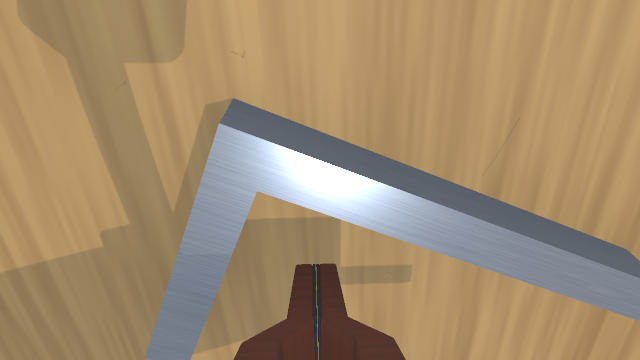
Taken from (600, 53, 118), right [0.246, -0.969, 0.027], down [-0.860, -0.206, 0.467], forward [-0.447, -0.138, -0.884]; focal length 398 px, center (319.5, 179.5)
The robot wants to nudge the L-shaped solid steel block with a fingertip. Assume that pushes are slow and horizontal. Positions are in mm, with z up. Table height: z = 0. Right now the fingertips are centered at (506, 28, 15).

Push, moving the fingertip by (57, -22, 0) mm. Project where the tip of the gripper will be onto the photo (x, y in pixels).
(439, 156)

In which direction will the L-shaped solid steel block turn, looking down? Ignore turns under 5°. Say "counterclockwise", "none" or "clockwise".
none

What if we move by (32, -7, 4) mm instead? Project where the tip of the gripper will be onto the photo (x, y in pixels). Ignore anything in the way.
(366, 223)
